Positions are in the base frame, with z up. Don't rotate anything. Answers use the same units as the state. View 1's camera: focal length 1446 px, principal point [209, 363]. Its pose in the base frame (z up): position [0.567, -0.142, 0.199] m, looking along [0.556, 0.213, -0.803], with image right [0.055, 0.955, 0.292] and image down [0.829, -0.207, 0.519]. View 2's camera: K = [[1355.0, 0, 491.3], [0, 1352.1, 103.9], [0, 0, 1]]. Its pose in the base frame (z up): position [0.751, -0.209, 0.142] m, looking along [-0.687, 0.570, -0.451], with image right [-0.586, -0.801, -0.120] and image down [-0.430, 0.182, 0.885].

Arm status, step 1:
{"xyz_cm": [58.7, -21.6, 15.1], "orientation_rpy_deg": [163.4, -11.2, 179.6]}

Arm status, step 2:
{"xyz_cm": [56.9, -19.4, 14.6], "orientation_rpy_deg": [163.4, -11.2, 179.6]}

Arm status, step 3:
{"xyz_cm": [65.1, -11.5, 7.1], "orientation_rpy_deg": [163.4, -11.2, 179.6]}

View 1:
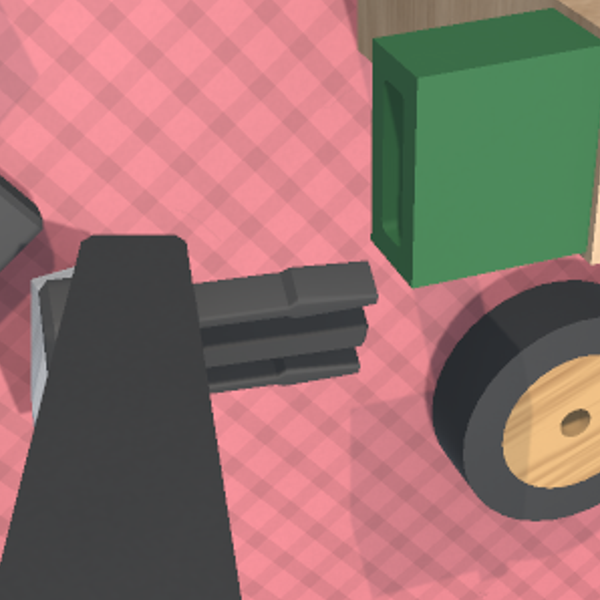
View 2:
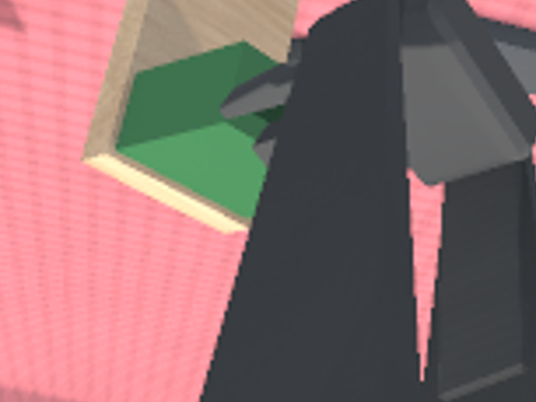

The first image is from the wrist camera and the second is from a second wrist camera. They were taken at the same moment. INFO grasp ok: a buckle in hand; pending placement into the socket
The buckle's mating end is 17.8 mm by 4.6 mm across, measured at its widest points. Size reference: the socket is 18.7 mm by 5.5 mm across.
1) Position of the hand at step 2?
[56.9, -19.4, 14.6]
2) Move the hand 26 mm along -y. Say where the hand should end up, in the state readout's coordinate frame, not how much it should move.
[65.1, -14.1, 7.1]
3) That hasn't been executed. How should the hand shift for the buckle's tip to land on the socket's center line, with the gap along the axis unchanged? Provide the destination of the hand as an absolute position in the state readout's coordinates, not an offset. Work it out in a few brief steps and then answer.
Now at [65.1, -11.5, 7.1]
Move by [-1.2, 0.0, -1.1]
x: 65.1 - 1.2 = 63.9
y: -11.5 + 0.0 = -11.5
z: 7.1 - 1.1 = 6.0
Answer: [63.9, -11.5, 6.0]
